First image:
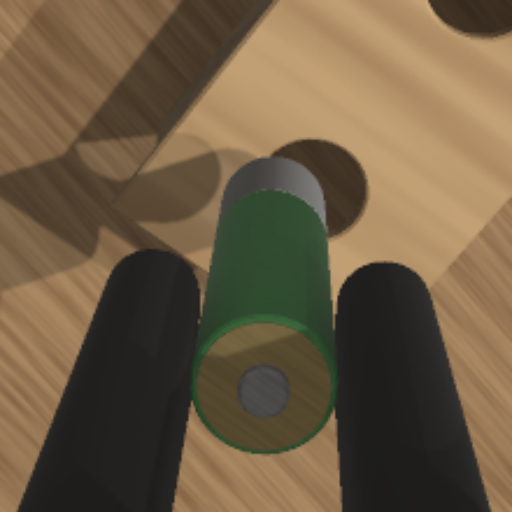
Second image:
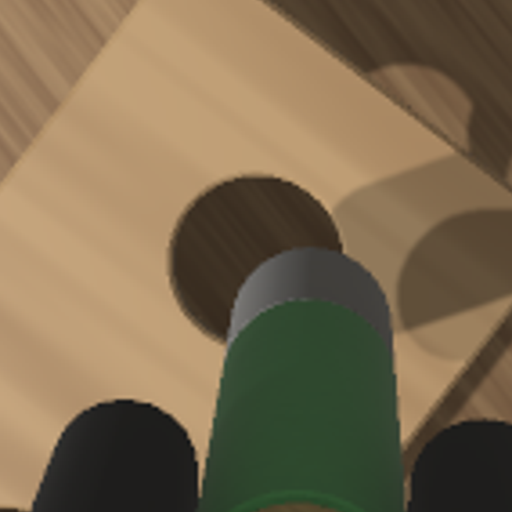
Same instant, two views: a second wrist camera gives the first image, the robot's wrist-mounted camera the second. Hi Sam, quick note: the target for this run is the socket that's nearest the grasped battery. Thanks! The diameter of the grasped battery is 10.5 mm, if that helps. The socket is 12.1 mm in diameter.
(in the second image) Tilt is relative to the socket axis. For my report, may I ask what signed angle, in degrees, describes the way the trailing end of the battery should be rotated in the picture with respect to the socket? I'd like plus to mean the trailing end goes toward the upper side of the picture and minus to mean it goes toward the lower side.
+8°
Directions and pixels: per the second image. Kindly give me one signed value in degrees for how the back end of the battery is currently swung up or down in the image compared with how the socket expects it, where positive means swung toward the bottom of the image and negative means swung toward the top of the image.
+8°
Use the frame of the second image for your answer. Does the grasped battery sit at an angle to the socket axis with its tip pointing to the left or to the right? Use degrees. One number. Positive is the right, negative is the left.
0
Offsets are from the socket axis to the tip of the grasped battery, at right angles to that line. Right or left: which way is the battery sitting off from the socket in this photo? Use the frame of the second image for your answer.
right
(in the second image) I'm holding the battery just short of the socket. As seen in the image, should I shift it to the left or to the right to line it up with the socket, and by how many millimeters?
To the left, 4 mm
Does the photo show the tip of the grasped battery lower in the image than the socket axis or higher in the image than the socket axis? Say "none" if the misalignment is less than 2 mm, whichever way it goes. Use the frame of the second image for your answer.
Lower
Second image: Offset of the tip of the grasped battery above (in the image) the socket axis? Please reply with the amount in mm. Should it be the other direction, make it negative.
-3
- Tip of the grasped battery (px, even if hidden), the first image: (273,205)
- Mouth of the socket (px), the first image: (310,192)
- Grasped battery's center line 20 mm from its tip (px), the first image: (269,271)
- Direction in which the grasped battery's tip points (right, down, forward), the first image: [0.03, -0.16, 0.99]
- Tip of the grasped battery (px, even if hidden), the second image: (311,324)
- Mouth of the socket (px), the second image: (257,262)
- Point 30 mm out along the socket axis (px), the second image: (237,330)
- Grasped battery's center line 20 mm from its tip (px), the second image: (306,426)
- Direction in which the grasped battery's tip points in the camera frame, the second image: [0.03, -0.16, 0.99]
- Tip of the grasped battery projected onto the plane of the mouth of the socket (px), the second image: (313,302)
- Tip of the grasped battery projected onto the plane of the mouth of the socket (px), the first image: (274,168)
